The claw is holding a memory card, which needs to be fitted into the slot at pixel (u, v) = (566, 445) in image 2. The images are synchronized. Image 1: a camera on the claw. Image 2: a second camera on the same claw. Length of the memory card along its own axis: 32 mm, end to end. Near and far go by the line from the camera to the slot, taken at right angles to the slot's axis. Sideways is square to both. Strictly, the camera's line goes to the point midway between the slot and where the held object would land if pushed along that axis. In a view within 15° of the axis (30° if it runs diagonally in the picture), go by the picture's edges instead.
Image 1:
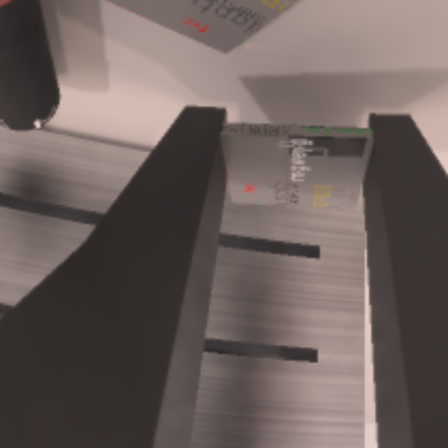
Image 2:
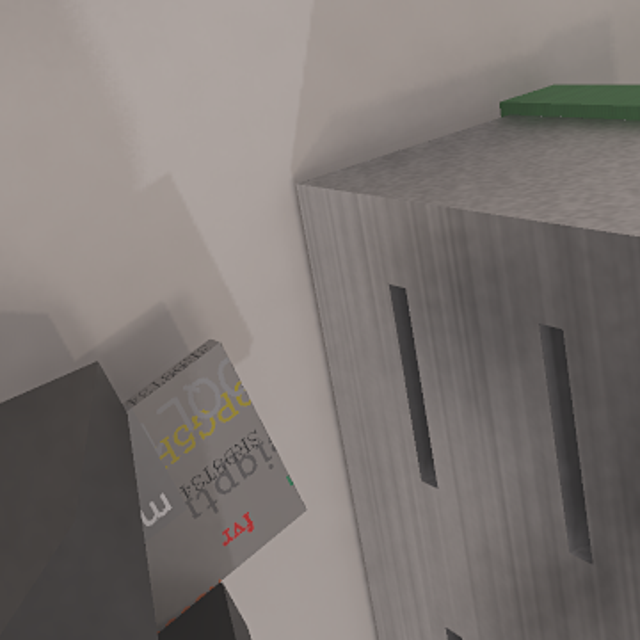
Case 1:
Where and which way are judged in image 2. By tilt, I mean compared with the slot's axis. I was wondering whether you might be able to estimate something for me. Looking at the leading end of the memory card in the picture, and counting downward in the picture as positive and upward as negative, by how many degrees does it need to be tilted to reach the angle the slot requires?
+14°

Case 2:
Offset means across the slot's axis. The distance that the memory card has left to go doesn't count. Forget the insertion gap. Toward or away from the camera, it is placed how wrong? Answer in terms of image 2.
Too far away from the camera

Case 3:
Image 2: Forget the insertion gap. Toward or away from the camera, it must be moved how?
Toward the camera

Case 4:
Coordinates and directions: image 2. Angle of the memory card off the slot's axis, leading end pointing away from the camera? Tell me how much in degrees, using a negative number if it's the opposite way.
-7

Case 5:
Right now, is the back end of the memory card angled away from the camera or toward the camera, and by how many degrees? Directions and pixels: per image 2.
Away from the camera, 7 degrees
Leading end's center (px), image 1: [294, 201]
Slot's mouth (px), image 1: [258, 350]
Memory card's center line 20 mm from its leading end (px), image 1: [295, 161]
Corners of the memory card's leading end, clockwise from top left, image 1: [232, 193], [356, 198], [356, 208], [232, 203]
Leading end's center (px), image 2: [260, 425]
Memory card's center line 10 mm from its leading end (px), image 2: [192, 479]
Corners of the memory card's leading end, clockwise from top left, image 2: [211, 337], [221, 341], [307, 509], [297, 503]
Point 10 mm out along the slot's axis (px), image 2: [487, 483]
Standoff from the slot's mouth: 18 mm
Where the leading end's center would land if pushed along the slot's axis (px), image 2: [391, 371]
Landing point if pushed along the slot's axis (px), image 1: [269, 229]

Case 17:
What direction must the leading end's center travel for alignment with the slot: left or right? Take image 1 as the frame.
Left

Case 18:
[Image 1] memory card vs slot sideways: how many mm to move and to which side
2 mm, left
